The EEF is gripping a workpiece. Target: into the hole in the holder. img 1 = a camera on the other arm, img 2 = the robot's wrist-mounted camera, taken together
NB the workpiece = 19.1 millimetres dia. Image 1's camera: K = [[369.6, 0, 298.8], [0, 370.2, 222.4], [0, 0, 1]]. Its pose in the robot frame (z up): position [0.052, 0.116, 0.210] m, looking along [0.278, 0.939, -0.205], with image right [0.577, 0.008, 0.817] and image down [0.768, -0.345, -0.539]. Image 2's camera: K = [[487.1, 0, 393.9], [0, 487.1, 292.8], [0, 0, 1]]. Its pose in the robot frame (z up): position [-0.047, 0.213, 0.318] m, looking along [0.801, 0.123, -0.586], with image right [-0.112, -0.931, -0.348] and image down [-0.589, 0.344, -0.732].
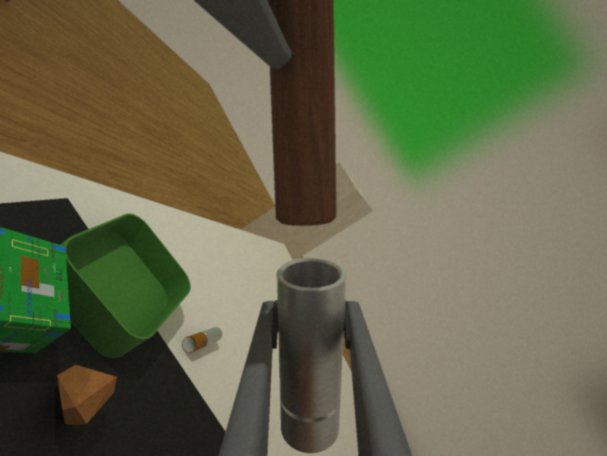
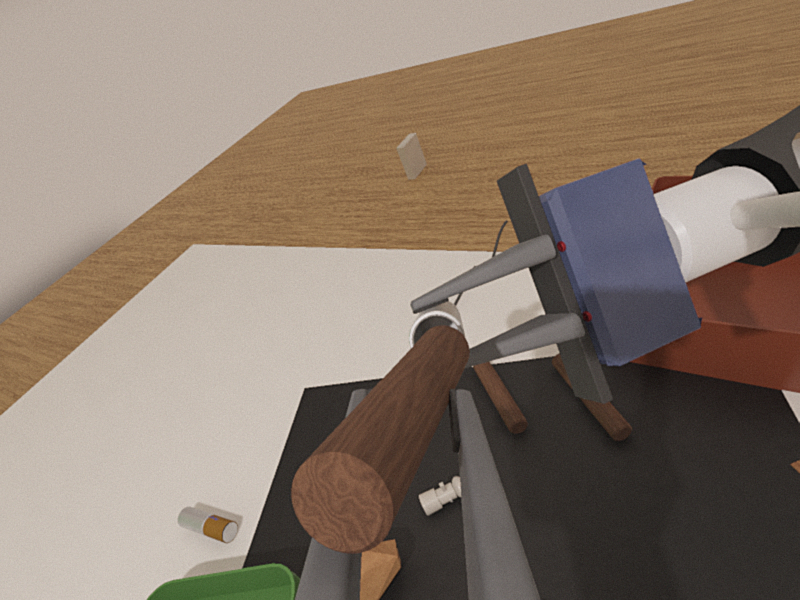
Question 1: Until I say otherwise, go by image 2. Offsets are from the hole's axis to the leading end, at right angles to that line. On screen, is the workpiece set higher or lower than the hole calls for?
lower

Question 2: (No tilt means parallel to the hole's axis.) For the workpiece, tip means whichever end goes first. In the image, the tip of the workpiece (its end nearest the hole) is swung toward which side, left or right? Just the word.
right

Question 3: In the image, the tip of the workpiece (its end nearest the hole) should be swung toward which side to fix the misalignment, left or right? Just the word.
left

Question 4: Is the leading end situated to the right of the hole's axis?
Yes

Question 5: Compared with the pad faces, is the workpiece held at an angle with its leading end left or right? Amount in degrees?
Right, 15°

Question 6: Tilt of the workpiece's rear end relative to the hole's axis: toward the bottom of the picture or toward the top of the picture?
Down

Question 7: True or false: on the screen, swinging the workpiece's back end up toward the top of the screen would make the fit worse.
False
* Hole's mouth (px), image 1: (311, 272)
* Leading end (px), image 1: (306, 221)
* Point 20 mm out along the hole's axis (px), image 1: (311, 216)
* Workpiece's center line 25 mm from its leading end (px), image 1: (304, 139)
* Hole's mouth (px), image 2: (436, 339)
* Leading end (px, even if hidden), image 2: (444, 349)
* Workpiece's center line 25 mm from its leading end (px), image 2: (431, 369)
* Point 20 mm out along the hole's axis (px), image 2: (435, 347)
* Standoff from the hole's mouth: 19.3 mm
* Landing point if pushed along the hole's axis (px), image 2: (445, 341)
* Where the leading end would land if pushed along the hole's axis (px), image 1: (305, 276)
